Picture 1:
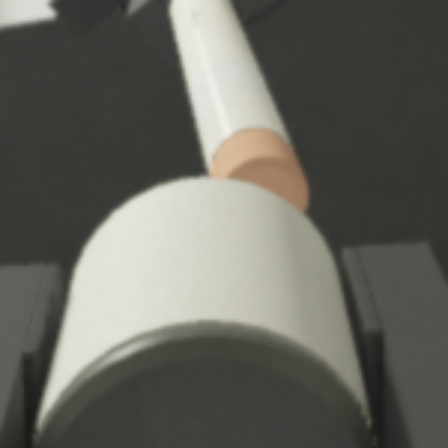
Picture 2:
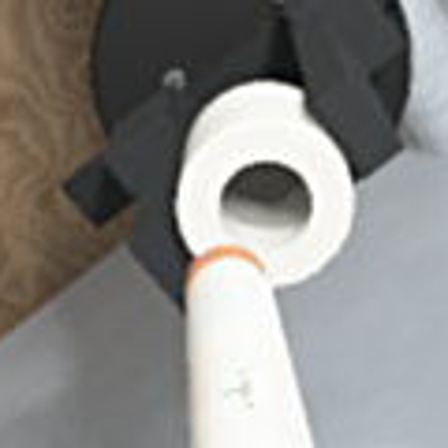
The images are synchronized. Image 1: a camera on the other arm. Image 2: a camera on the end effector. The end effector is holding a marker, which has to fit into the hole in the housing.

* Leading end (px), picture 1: (264, 203)
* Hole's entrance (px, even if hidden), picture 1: (206, 305)
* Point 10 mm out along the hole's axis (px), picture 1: (207, 258)
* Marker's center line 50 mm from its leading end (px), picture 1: (219, 65)
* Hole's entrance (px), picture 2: (265, 205)
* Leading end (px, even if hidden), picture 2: (226, 282)
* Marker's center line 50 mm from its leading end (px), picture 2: (243, 401)
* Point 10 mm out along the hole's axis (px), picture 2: (266, 225)
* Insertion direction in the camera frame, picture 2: [-0.11, -0.16, 0.98]
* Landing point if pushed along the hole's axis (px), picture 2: (228, 231)
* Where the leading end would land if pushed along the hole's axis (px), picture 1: (275, 297)

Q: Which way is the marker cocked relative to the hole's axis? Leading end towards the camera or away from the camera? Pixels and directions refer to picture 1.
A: Away

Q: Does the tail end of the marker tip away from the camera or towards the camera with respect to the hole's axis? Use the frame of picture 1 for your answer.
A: Towards

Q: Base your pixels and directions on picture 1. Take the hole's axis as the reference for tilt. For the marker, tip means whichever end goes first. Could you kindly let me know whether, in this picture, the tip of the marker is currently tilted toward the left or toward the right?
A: The tip is tilted toward the right.

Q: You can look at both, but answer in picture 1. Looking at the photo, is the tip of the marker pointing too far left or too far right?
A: It's pointing too far right.

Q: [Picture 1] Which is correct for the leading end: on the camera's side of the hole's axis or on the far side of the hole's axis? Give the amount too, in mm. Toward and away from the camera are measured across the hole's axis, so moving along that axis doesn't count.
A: Camera's side, 0.3 mm

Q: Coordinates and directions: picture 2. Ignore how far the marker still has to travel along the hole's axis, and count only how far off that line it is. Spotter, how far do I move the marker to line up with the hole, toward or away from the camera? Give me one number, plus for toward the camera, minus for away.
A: +4.1 mm

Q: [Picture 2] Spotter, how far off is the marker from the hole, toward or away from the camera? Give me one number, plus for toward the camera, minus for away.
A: -4.1 mm
